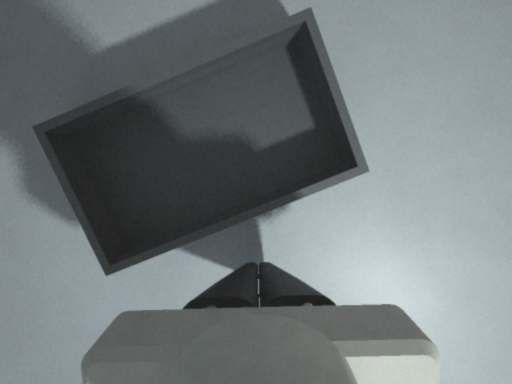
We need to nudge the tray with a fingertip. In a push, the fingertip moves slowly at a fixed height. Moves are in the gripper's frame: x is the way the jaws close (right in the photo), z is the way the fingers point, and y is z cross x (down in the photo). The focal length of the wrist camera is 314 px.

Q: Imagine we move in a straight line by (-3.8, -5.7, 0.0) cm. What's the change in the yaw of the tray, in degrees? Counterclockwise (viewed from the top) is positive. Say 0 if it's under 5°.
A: -26
